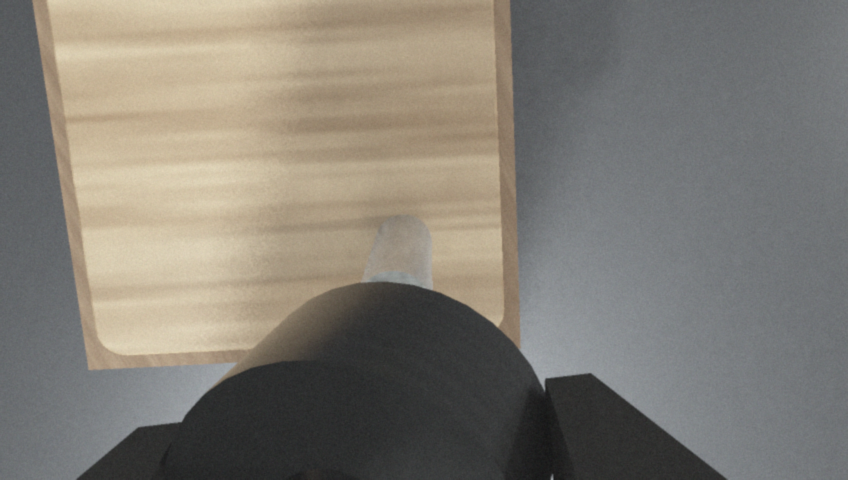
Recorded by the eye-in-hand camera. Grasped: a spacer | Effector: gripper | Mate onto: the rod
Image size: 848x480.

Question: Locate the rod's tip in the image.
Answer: (393, 308)
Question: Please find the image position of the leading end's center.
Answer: (398, 426)
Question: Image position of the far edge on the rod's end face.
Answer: (389, 345)
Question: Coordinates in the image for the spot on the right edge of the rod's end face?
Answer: (432, 313)
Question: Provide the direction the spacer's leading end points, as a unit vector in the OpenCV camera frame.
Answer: [0.26, -0.30, 0.92]
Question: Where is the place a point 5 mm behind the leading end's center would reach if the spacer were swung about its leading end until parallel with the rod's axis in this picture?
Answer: (396, 447)
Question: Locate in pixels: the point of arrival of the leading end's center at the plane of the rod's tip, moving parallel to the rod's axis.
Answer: (409, 306)
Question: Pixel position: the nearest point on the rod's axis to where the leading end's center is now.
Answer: (374, 430)
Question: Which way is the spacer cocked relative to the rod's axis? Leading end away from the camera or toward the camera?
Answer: toward
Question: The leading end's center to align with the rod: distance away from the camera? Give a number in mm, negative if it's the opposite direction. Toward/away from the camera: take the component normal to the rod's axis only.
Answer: 1
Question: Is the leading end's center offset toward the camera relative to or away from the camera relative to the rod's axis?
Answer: toward
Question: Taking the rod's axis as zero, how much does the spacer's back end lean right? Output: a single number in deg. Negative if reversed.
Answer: -14
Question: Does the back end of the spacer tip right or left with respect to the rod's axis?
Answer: left
